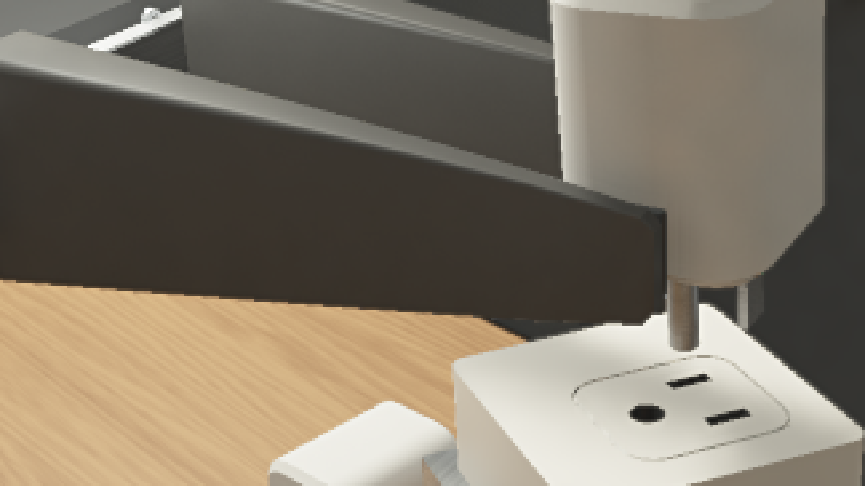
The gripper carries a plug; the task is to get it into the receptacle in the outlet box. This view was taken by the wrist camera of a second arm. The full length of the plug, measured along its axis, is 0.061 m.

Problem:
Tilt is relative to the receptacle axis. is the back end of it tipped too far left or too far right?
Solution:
left
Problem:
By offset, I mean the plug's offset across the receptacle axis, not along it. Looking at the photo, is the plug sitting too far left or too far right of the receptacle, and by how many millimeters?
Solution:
Too far right, 3.1 mm
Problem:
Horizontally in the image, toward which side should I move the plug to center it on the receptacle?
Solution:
The left.
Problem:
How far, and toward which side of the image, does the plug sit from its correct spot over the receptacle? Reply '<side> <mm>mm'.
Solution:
right 3.1mm
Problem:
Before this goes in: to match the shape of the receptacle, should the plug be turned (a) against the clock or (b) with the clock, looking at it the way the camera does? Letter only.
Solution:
b
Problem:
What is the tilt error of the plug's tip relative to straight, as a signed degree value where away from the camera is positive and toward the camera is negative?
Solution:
+2°
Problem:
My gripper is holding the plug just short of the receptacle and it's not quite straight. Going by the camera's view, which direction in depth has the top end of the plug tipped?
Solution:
Toward the camera
